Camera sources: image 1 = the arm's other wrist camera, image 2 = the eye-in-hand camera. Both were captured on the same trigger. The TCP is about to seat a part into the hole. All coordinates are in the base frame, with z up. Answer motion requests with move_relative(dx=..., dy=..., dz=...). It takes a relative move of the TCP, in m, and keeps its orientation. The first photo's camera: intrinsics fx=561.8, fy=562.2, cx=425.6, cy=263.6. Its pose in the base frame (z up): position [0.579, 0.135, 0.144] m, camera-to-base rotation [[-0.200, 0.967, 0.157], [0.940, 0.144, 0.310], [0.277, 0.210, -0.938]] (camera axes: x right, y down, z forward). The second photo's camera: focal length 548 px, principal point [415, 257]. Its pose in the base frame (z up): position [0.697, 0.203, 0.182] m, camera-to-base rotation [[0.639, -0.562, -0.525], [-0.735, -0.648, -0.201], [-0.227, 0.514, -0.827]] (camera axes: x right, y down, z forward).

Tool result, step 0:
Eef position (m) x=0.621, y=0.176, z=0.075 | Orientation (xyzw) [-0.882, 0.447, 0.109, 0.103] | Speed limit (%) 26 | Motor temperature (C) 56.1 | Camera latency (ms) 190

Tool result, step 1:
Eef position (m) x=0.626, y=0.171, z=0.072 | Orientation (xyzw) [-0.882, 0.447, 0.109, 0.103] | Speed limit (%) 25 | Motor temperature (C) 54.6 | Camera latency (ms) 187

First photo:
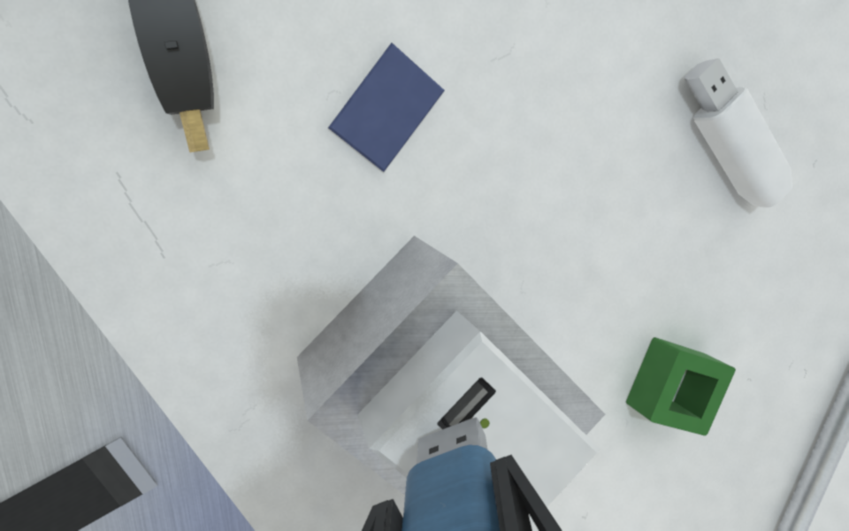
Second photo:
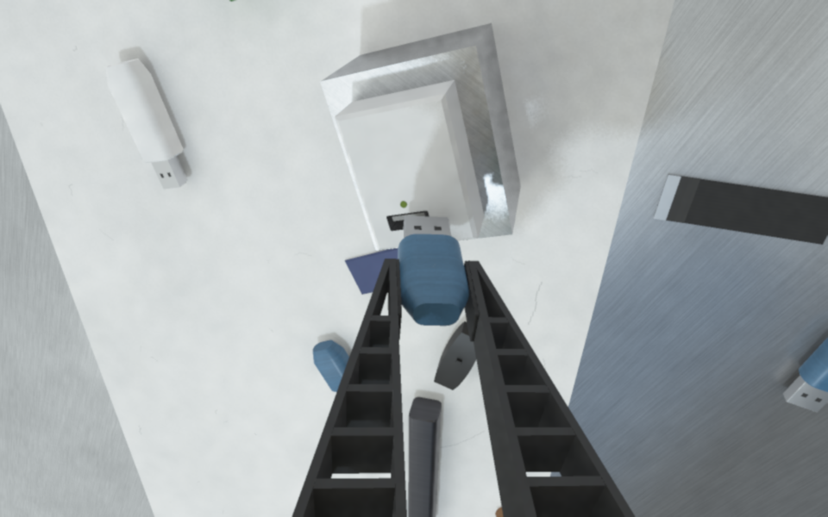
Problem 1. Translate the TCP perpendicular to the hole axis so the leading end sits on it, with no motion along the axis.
move_relative(dx=-0.005, dy=0.003, dz=0.000)
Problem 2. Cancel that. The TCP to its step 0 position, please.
move_relative(dx=-0.005, dy=0.005, dz=0.003)
